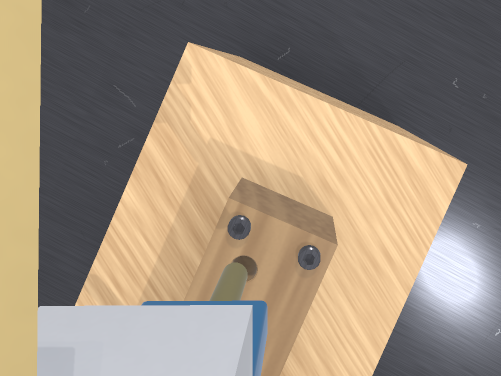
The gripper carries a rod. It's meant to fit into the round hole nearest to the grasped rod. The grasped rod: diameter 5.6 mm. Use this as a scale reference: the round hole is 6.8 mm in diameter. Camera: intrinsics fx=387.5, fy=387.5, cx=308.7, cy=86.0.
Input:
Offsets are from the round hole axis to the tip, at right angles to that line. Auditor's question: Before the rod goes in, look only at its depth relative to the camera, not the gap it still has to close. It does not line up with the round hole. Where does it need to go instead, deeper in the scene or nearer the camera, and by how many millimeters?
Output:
Deeper in the scene, 5 mm
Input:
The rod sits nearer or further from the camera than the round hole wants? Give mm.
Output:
Nearer, 5 mm.
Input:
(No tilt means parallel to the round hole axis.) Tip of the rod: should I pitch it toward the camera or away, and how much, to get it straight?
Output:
Toward, 2.5°
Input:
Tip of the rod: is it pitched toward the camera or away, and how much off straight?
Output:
Away, 2.5°
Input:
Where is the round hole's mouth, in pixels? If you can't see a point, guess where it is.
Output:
(243, 269)
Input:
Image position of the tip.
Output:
(235, 273)
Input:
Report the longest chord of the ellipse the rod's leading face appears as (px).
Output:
19 px
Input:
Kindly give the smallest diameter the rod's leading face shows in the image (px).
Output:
19 px
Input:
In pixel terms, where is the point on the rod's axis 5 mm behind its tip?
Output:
(231, 284)
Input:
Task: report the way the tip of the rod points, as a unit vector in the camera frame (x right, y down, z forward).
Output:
[-0.01, 0.02, 1.00]
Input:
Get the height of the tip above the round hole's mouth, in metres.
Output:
0.012 m
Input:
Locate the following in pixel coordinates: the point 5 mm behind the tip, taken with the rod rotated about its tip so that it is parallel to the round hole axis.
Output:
(231, 285)
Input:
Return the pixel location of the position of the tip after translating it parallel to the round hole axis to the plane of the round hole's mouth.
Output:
(244, 249)
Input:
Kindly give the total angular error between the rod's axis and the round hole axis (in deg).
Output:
2.5°
